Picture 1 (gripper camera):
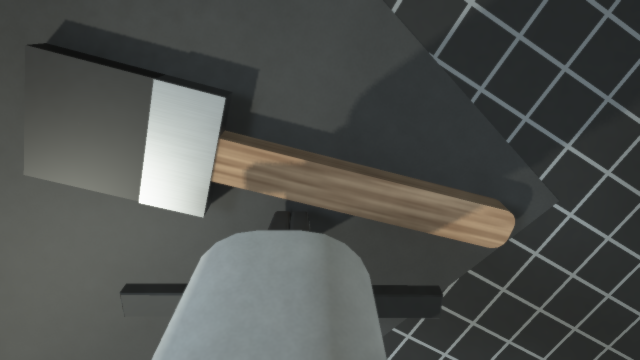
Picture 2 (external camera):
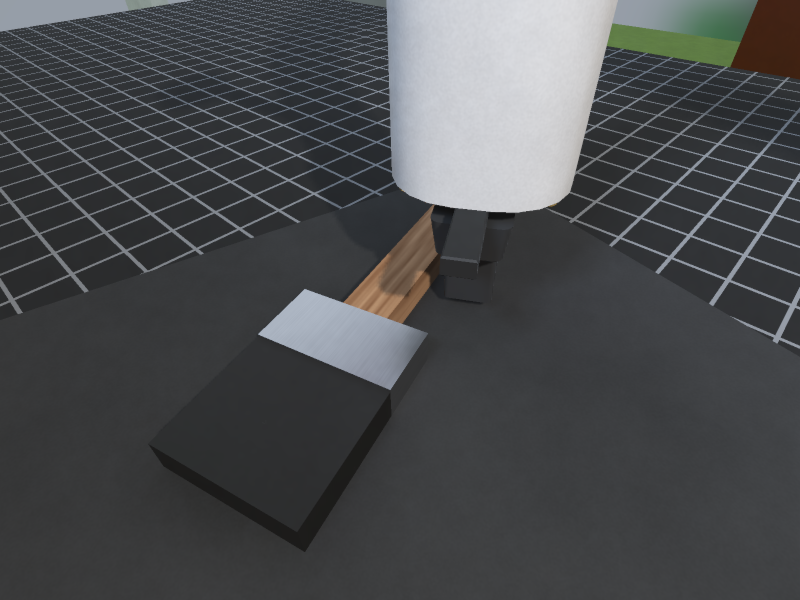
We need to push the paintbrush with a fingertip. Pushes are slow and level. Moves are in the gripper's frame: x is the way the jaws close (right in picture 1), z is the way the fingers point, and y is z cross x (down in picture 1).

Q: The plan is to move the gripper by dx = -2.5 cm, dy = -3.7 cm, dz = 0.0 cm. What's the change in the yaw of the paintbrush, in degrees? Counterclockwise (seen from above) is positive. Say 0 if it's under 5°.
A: 14

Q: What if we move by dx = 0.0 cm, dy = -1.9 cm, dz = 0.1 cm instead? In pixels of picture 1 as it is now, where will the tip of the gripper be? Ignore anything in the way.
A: (291, 187)

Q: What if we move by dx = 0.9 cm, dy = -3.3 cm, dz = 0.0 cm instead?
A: (312, 158)

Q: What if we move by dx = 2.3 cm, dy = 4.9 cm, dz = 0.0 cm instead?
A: (341, 322)

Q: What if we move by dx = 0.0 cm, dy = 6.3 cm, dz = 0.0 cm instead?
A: (292, 344)
